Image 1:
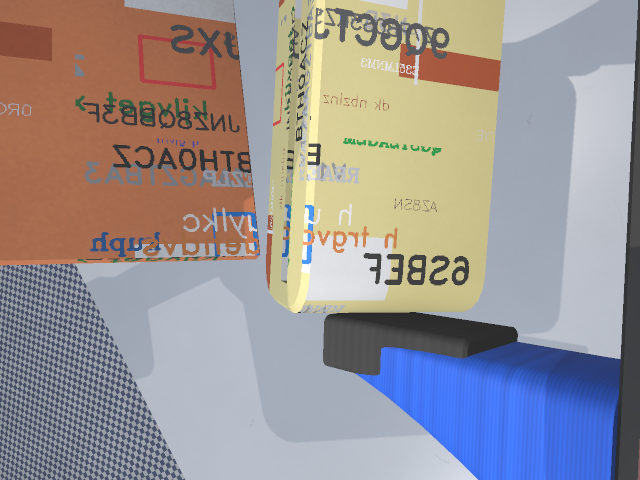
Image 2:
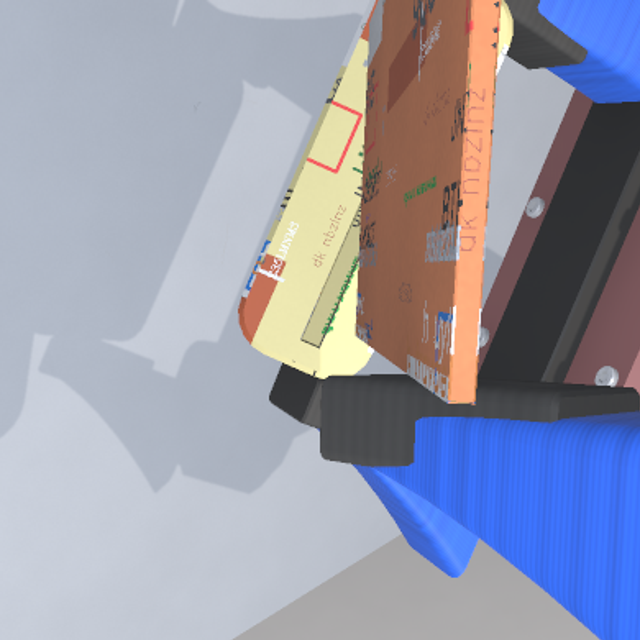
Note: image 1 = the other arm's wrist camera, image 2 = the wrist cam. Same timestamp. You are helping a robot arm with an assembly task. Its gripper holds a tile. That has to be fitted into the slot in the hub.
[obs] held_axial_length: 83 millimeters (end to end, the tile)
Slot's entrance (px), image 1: [291, 133]
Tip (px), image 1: [243, 116]
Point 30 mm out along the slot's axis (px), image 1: [114, 114]
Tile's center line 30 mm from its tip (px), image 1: [58, 100]
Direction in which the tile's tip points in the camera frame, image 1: [0.92, -0.01, 0.40]
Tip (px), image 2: [368, 183]
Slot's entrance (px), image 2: [370, 207]
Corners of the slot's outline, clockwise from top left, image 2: [421, 63], [441, 72], [319, 348], [299, 340]
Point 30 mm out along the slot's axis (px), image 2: [382, 179]
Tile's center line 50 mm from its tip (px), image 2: [415, 141]
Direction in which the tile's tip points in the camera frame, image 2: [-0.05, -0.14, 0.99]
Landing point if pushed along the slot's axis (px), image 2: [366, 190]
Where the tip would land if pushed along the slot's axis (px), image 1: [289, 121]

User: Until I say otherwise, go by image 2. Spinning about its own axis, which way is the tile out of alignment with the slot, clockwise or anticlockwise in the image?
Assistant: It's out anticlockwise.

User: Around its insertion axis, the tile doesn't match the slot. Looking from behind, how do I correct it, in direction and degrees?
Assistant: Clockwise by 22°

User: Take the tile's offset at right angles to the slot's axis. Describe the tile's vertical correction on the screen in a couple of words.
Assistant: Move it down

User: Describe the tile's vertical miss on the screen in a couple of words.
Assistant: Too far up

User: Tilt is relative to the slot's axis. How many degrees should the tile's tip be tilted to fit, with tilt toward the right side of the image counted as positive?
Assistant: 3°

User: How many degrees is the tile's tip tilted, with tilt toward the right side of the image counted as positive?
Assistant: -3°

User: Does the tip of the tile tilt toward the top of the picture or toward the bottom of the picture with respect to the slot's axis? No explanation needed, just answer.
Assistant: Up

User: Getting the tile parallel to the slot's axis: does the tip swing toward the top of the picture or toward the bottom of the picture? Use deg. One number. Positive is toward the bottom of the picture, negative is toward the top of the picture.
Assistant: 4
